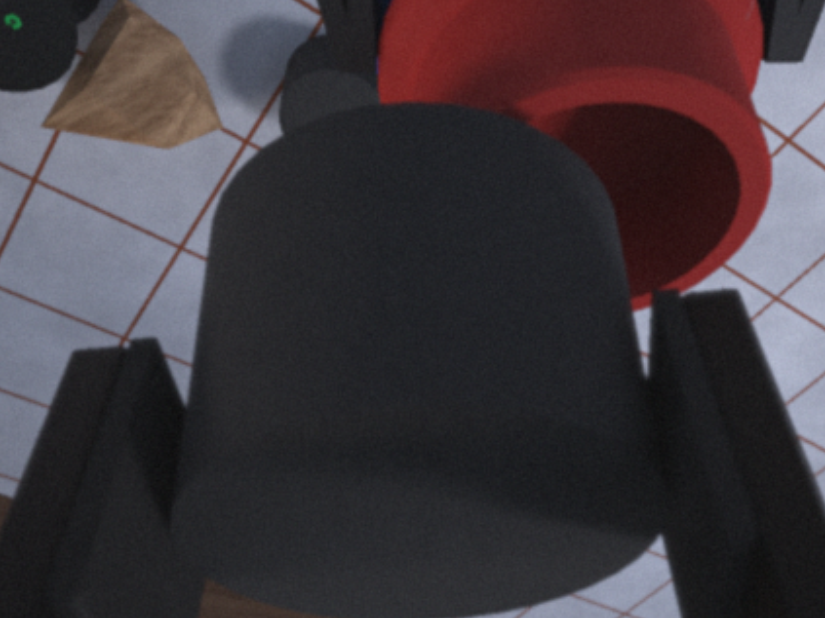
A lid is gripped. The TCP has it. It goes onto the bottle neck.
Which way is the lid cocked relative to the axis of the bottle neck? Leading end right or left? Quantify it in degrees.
0 deg
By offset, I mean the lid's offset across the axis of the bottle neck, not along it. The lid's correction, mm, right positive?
16.8 mm
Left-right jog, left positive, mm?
-16.8 mm
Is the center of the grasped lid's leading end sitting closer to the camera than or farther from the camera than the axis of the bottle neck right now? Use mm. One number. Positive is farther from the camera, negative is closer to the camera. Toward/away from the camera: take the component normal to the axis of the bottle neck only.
0.8
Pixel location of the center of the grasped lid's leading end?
[417, 258]
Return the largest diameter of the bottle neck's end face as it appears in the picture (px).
347
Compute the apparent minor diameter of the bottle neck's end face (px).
235
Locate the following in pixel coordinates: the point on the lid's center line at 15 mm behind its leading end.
[421, 393]
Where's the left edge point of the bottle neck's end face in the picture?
[425, 237]
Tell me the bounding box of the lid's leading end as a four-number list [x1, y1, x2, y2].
[211, 100, 616, 371]
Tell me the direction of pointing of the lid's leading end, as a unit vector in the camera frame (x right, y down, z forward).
[-0.06, -0.82, 0.57]
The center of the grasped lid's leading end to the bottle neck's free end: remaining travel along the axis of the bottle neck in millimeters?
1.8 mm
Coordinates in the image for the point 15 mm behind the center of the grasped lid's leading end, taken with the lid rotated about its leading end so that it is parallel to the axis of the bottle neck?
[422, 392]
